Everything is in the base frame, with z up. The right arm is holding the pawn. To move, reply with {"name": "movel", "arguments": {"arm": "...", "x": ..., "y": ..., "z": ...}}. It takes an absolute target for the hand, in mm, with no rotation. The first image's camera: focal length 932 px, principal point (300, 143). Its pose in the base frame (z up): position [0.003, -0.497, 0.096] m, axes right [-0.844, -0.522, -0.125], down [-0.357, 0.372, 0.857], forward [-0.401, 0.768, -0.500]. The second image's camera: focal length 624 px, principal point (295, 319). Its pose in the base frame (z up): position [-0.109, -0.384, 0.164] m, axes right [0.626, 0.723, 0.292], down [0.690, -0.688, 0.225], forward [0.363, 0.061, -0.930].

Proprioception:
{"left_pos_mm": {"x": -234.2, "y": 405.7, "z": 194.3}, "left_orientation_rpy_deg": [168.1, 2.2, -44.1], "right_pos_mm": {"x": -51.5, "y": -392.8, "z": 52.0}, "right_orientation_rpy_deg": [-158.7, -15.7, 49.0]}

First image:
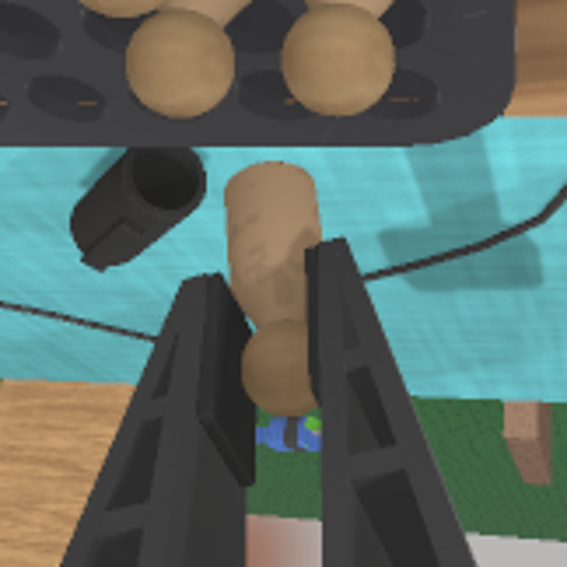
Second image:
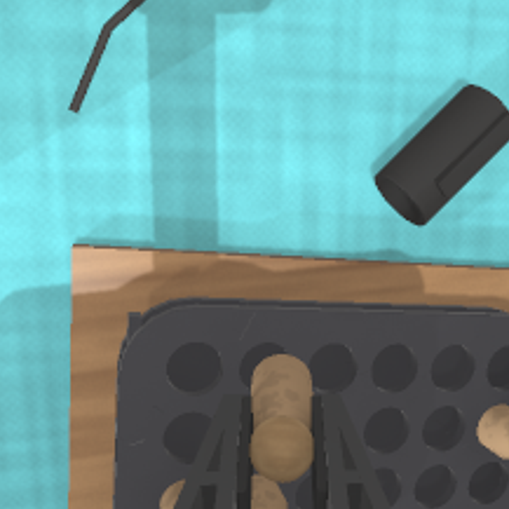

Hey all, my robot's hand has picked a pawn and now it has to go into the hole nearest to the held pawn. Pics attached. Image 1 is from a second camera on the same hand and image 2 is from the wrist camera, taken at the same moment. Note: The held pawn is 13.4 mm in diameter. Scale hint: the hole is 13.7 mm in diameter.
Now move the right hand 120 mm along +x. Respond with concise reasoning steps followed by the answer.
Now at {"x": -51.5, "y": -392.8, "z": 52.0}
Move by {"x": 120.0, "y": 0.0, "z": 0.0}
x: -51.5 + 120.0 = 68.5
y: -392.8 + 0.0 = -392.8
z: 52.0 + 0.0 = 52.0
=> {"name": "movel", "arguments": {"arm": "right", "x": 68.5, "y": -392.8, "z": 52.0}}
